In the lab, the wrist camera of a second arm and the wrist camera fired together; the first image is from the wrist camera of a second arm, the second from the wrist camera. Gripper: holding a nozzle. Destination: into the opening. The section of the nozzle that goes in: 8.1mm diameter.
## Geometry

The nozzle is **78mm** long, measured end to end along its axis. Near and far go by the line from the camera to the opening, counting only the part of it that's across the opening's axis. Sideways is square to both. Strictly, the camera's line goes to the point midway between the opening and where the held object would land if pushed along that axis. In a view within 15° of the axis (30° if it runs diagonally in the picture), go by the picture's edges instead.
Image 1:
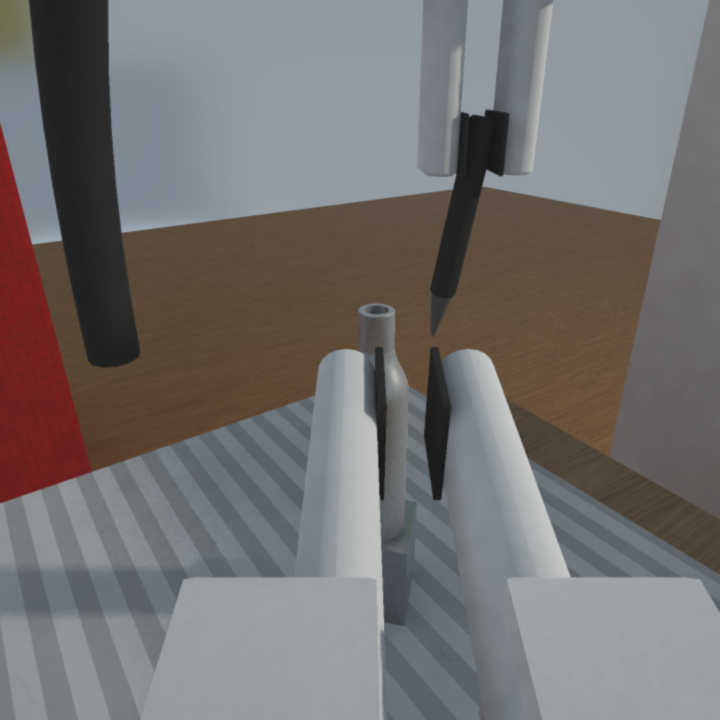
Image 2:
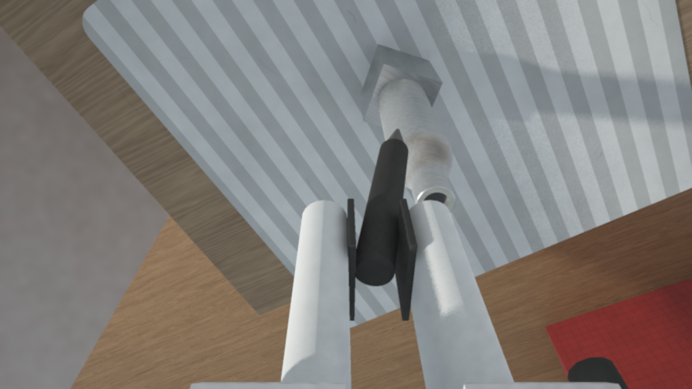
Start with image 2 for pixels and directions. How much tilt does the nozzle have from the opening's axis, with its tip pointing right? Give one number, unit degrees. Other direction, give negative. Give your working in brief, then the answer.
Tip at (397, 130)
50 mm back along its center line: (384, 204)
If it were straight, that would be at (417, 204)
The difference has a component of 31.2 px left
At about 3.71 px/mm, that's 31.2 / 3.71 = 8.4 mm
Its tail end leans asin(8.4 / 50) = 10° that way, so its tip points right
Answer: 10
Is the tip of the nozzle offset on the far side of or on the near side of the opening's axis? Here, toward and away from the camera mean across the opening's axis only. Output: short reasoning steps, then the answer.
Image 2: tip at (397, 130), opening at (435, 203)
Image 1: tip at (432, 335), opening at (376, 309)
Let g be the gap along the axis, d the offset away from image 2's camera, and s the offset to the right in image 2
s ≈ -5.7 mm
In image 2 it looks -29.5 mm out along the axis: 0.57 g + 0.82 d + 0.02 s = -29.5
In image 1 it looks -9.6 mm out along the axis: 0.93 g + 0.32 d - 0.16 s = -9.6
Solving: g = 1.4 mm, d = -36.8 mm
Answer: near side
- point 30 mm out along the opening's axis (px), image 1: (376, 241)
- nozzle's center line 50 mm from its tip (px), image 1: (463, 203)
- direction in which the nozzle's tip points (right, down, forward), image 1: [-0.17, 0.90, 0.40]
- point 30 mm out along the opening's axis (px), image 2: (451, 249)
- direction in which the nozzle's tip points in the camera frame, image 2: [0.17, -0.53, 0.83]
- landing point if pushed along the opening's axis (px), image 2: (397, 128)
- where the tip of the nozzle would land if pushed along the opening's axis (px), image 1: (432, 338)
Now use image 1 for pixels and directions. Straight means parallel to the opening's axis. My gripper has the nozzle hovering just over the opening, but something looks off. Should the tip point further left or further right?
Further right.
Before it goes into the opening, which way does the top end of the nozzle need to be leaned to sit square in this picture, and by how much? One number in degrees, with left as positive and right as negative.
10°
